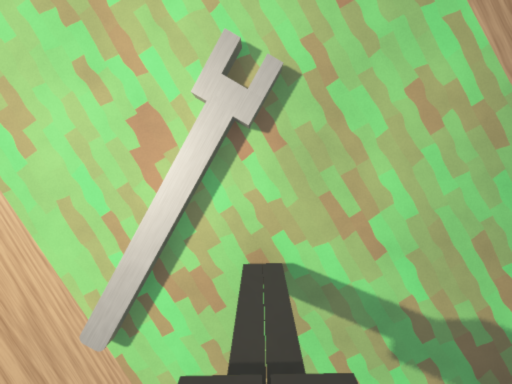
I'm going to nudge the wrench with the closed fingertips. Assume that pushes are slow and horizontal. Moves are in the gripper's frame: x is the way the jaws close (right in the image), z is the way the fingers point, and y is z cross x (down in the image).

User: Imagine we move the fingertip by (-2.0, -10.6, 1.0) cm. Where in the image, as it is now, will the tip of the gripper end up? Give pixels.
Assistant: (219, 80)

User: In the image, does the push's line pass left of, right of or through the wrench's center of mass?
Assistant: Right of it

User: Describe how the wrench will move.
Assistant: It slides, and turns counterclockwise by about 15° (seen from above).

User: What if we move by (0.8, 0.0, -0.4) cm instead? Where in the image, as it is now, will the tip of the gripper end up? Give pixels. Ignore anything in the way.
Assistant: (277, 275)

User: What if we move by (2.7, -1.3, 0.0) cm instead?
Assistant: (310, 248)
